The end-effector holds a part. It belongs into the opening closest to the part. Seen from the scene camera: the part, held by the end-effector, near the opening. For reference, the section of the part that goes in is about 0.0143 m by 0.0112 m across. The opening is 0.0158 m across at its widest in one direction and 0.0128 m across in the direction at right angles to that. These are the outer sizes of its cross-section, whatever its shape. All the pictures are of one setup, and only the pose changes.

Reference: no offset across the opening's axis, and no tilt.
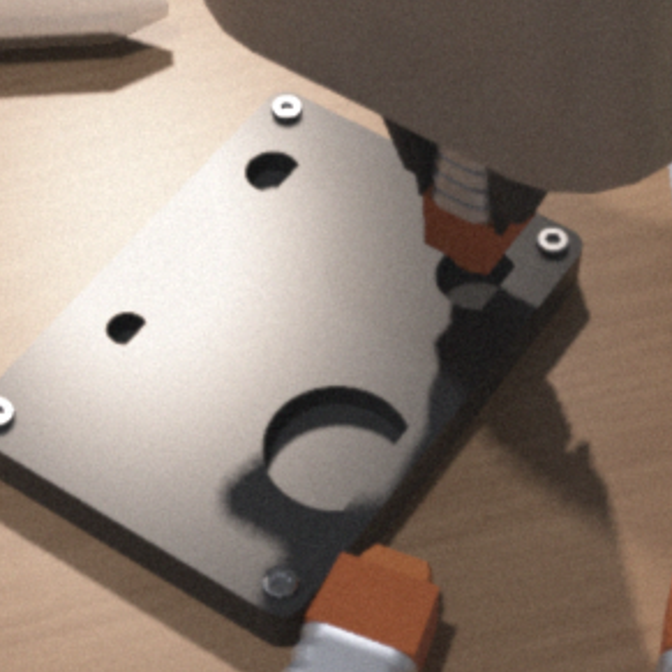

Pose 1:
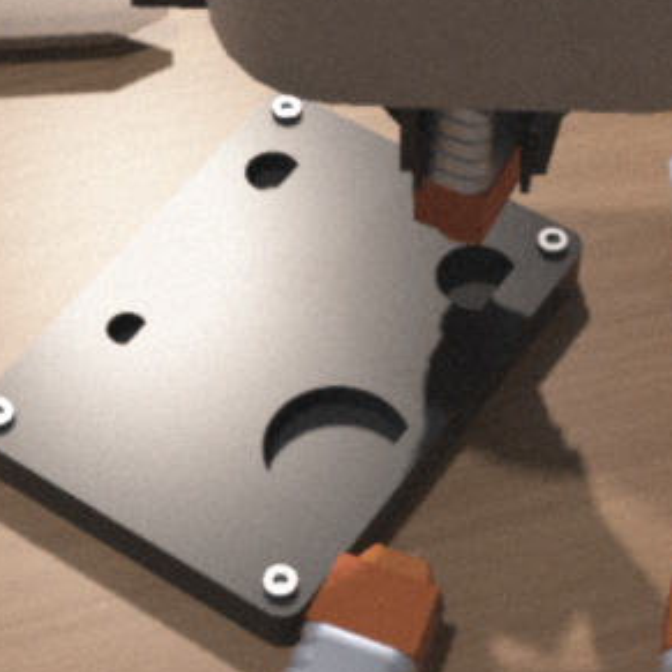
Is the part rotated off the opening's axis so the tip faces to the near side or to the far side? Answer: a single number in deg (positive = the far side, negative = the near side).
0

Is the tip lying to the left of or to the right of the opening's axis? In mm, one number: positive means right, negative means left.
-2.9

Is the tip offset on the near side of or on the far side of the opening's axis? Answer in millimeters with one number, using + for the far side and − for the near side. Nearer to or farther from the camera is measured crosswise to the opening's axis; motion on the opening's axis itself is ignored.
+1.8

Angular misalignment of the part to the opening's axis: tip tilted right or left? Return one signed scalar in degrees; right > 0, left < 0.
0

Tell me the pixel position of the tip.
(465,220)

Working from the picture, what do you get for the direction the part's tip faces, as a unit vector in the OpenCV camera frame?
[0.00, 0.66, 0.75]

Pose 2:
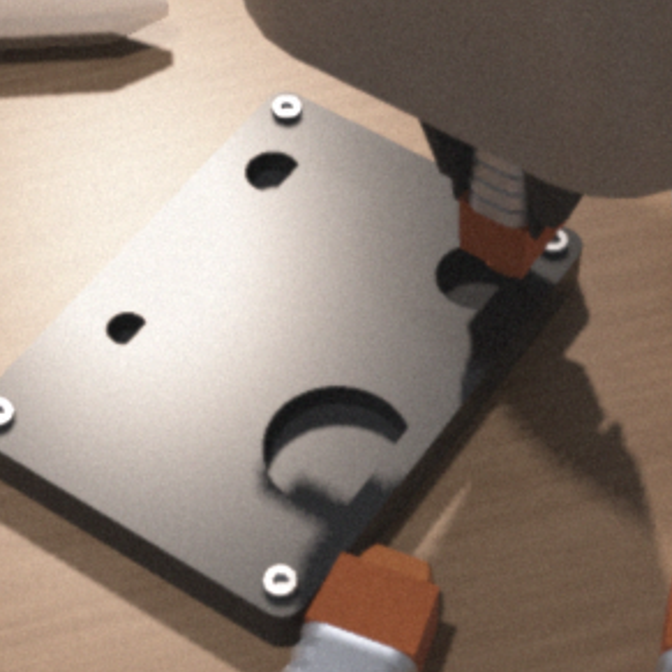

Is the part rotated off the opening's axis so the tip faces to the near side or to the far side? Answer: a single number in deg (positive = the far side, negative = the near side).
0

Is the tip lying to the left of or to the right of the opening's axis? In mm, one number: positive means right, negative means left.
+6.4

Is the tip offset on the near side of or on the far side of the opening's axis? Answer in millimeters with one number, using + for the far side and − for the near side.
+2.4

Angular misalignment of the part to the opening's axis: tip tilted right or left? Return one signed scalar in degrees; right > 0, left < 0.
0

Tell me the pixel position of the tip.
(512,252)

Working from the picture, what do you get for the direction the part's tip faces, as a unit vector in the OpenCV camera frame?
[0.00, 0.66, 0.75]

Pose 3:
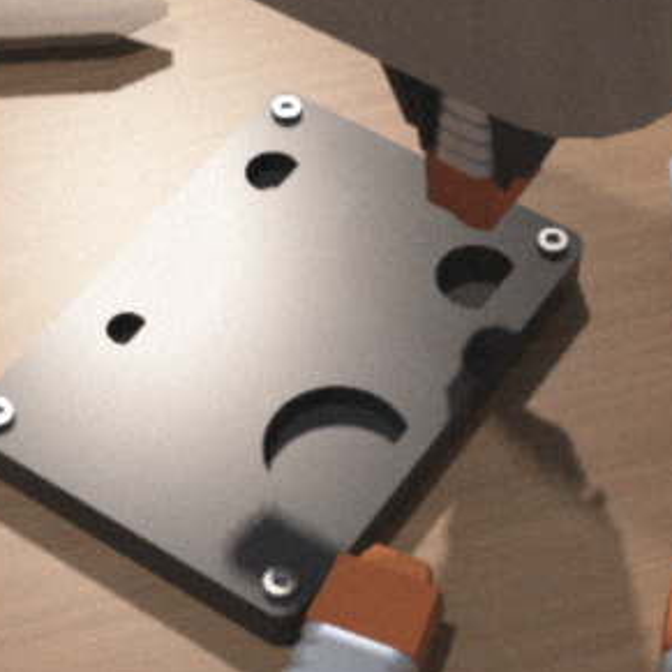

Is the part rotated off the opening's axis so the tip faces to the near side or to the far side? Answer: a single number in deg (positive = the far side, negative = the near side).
0

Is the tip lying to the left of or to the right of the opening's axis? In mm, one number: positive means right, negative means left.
0.0

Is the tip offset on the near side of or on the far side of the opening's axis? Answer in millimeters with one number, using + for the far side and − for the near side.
0.0

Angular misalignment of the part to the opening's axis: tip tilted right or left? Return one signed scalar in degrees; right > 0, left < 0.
0

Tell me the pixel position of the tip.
(482,206)

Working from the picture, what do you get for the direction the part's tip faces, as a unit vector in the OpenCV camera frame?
[0.00, 0.66, 0.75]
